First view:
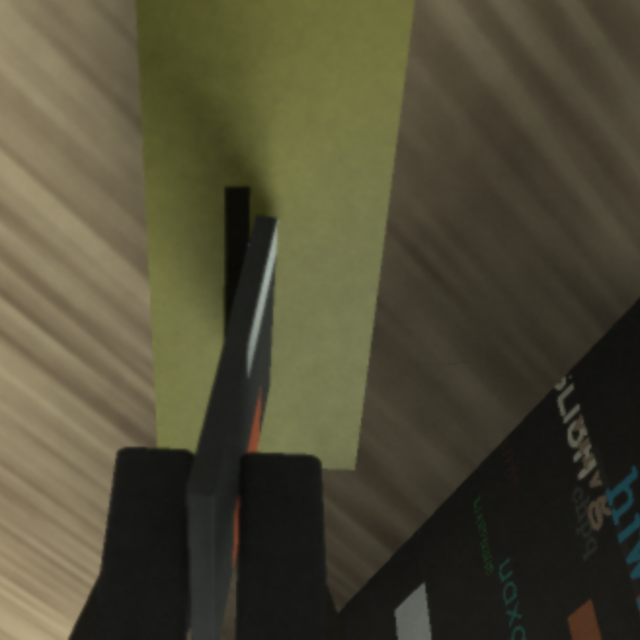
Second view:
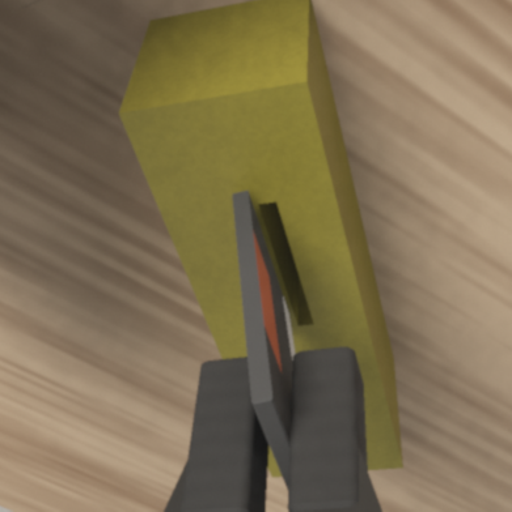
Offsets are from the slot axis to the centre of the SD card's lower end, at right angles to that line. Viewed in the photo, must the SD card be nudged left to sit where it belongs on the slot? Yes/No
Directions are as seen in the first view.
Yes
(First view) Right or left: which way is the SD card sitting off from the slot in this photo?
right
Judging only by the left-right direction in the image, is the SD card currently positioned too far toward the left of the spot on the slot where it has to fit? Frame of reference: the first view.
No
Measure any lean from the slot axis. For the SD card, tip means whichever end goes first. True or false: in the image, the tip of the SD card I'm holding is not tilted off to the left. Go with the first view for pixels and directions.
True
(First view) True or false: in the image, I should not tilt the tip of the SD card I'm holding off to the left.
False
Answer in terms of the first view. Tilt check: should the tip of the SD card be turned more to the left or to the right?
left
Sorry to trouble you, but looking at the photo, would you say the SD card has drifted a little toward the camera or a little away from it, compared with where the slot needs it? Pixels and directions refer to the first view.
away
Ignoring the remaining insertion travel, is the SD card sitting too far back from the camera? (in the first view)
Yes.
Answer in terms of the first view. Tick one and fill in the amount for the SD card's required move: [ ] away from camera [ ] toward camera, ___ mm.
Toward camera, 3.0 mm
